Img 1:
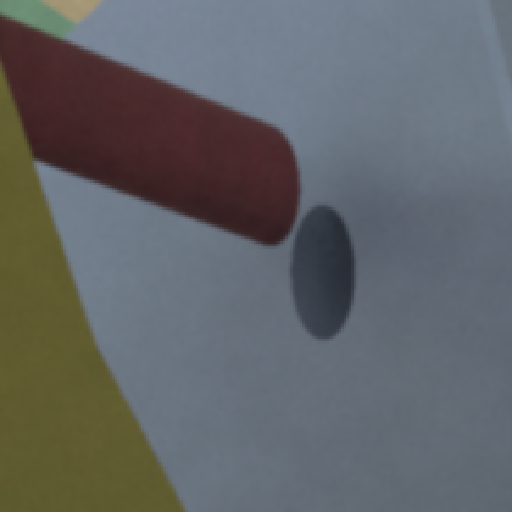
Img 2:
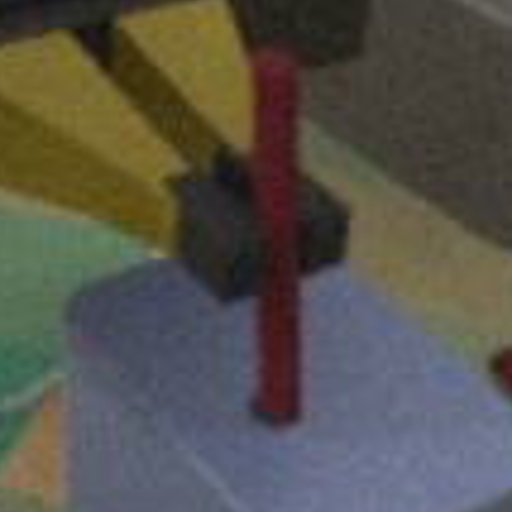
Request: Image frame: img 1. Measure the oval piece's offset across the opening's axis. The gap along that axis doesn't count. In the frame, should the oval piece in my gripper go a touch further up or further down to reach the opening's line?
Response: down
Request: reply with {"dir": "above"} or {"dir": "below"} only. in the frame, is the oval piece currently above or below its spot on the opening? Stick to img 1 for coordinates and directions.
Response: {"dir": "above"}
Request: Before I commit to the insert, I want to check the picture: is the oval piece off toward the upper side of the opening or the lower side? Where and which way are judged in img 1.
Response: It's off toward the upper side in the picture.
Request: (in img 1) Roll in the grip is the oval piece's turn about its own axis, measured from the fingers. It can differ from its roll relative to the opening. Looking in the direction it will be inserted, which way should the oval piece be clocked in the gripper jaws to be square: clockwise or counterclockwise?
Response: Clockwise
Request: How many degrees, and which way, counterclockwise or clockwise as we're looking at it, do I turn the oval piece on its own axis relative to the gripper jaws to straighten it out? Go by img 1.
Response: 4 degrees clockwise
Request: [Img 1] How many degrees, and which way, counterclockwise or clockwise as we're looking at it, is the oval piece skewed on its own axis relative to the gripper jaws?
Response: 4 degrees counterclockwise
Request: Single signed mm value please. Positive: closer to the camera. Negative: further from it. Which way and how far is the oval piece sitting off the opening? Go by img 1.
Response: -1.9
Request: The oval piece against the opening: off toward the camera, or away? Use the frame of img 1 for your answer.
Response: away
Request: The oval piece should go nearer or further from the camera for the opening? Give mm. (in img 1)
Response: Nearer, 1.9 mm.
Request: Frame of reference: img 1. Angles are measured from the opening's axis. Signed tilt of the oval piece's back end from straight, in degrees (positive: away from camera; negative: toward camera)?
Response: -3°
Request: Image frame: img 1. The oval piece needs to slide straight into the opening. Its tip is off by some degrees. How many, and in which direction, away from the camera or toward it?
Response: 3 degrees, away from the camera.
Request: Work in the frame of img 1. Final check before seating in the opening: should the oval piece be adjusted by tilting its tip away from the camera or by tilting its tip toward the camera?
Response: It should be adjusted by tilting its tip 3° toward the camera.
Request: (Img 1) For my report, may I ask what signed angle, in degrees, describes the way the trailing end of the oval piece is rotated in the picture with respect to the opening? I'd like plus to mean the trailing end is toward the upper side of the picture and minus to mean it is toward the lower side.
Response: +2°
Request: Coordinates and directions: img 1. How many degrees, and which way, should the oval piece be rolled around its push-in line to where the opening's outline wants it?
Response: 5° clockwise.
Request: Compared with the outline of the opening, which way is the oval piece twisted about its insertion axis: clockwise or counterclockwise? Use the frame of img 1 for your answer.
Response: It's twisted counterclockwise.
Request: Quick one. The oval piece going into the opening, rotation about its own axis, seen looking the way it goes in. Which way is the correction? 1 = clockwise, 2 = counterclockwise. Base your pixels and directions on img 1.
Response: 1
